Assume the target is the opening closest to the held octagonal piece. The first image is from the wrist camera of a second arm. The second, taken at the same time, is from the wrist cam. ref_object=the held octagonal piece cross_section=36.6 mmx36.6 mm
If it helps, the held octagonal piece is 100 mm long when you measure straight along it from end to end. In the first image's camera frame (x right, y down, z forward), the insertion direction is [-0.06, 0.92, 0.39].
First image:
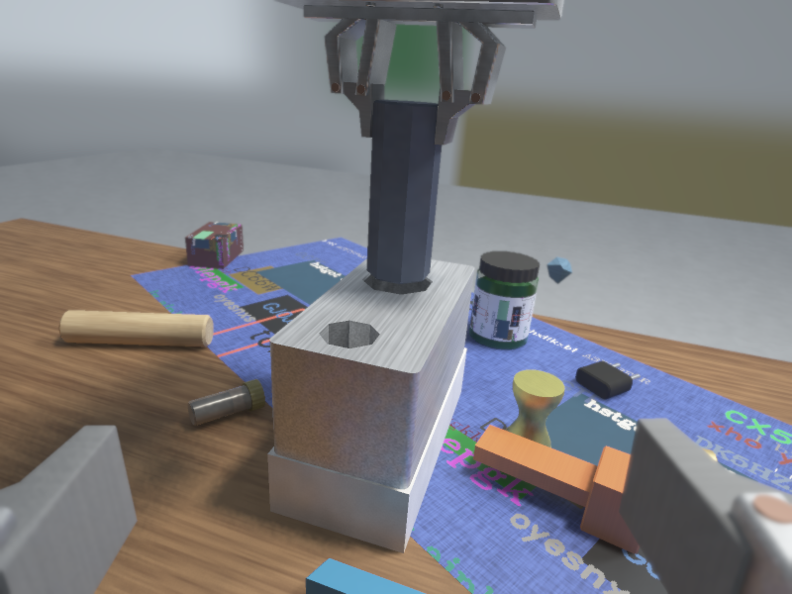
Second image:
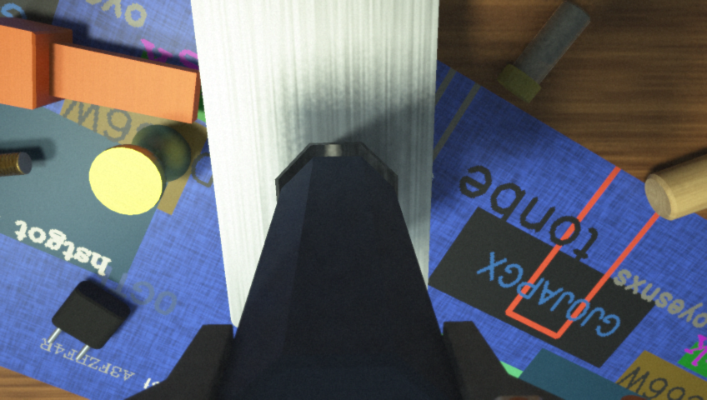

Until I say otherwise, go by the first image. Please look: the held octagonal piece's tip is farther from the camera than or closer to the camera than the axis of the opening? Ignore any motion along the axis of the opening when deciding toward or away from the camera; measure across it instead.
Farther
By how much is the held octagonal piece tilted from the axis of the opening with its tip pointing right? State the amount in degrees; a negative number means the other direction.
0.0
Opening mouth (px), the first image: [397, 280]
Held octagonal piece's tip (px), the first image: [398, 273]
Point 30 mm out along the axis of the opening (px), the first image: [400, 234]
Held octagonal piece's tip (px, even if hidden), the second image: [338, 208]
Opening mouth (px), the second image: [337, 201]
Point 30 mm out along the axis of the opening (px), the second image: [337, 239]
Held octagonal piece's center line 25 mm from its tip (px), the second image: [338, 241]
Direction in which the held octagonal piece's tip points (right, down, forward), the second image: [-0.03, -0.35, 0.93]
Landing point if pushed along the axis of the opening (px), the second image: [338, 203]
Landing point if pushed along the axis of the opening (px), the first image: [397, 280]
